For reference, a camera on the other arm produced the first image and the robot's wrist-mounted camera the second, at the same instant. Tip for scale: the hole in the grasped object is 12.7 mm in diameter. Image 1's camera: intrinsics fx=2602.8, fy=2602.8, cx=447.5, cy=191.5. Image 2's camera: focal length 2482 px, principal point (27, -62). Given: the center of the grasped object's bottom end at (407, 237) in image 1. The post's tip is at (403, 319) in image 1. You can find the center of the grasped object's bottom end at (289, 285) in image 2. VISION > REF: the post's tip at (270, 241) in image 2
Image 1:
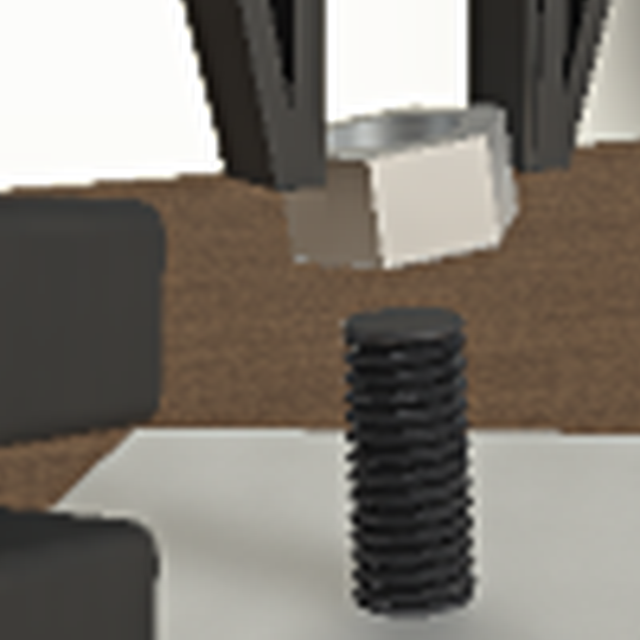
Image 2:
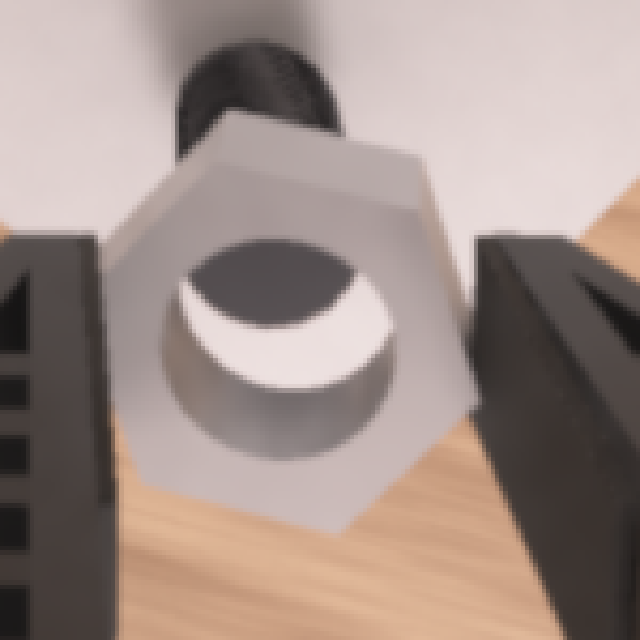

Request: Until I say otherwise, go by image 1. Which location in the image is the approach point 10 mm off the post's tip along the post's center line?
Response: (398, 214)
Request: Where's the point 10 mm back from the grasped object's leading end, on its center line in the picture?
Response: (392, 132)
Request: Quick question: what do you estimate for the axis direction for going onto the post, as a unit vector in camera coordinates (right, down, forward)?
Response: [0.04, 0.98, 0.18]
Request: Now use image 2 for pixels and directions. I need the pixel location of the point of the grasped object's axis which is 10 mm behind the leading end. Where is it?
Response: (277, 349)
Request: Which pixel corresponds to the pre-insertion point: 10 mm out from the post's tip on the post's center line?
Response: (277, 299)
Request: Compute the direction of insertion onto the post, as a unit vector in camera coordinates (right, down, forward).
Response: [0.06, -0.21, 0.98]
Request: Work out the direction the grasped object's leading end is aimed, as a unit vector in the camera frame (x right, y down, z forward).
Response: [0.17, -0.21, 0.96]
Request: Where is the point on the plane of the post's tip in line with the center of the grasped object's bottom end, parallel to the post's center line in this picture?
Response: (283, 241)
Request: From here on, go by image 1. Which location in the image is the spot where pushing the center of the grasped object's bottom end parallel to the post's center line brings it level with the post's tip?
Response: (410, 318)
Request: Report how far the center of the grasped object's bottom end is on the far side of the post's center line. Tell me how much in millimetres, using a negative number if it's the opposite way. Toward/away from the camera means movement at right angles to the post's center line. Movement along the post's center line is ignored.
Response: 0.4
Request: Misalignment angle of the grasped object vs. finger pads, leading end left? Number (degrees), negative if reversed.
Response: -9
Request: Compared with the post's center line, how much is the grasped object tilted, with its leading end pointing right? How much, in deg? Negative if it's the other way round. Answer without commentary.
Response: 5
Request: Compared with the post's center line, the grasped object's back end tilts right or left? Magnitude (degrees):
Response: Left, 5 degrees
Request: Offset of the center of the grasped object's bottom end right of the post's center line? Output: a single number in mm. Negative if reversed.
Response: 0.7
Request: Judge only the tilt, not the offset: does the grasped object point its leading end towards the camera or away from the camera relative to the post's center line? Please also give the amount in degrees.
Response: Away, 3 degrees
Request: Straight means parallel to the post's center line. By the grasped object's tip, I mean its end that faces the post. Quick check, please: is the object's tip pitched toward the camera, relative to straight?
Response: No
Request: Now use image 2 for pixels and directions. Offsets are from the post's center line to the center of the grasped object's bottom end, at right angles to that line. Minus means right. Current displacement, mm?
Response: -0.8 mm
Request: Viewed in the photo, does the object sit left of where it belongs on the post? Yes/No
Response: No
